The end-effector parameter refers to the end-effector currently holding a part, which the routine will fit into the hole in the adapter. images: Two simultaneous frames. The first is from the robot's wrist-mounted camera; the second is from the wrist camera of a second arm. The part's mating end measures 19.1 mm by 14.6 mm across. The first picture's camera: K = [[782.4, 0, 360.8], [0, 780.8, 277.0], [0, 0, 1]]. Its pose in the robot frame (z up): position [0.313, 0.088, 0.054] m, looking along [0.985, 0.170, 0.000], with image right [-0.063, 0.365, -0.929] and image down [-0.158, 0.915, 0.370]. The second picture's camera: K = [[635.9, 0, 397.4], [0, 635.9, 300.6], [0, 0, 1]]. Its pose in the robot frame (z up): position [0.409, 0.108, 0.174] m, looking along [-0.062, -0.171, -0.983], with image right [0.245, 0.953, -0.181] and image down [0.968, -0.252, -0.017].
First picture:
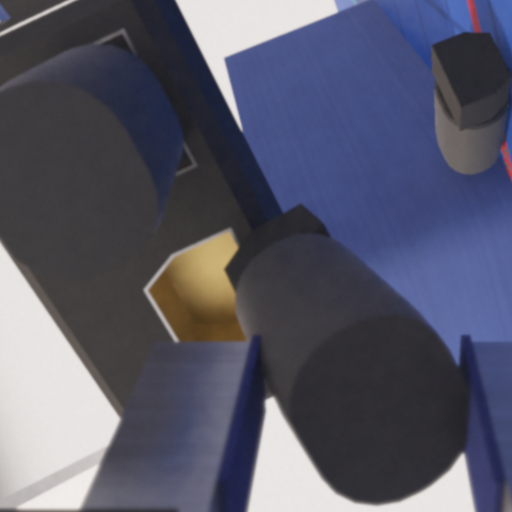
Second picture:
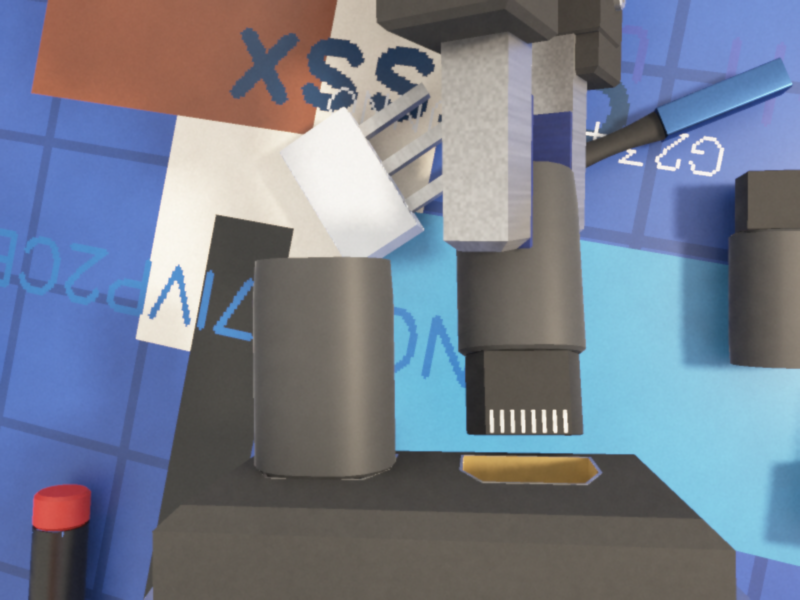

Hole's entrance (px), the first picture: [214, 306]
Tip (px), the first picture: [287, 280]
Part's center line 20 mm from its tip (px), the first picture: [320, 326]
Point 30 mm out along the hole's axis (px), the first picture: [205, 409]
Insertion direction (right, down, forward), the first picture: [-0.14, -0.38, 0.92]
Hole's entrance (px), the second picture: [529, 468]
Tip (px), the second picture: [524, 434]
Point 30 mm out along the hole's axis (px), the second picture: [526, 267]
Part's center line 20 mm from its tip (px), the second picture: [519, 317]
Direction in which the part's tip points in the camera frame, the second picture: [0.00, 0.98, -0.19]
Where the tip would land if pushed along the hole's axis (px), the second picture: [524, 450]
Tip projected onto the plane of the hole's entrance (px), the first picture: [286, 274]
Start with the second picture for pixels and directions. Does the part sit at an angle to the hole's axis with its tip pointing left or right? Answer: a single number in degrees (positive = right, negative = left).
+1
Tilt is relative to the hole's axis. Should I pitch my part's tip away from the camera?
Yes.
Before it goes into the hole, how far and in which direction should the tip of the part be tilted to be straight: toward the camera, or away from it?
10° away from the camera
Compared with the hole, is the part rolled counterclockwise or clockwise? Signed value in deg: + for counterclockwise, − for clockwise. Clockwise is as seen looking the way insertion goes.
+2
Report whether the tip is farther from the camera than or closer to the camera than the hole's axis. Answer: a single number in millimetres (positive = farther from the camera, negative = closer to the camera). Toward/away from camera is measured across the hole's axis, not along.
+12.2
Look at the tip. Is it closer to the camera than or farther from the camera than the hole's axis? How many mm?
12.2 mm farther
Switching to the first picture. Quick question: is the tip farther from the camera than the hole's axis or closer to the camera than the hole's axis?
Closer
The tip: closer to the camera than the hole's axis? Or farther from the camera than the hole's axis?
Closer
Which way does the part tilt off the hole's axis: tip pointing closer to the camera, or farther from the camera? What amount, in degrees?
5° farther
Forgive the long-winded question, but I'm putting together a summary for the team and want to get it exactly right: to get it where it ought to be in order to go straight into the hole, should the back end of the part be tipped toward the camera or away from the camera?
Away
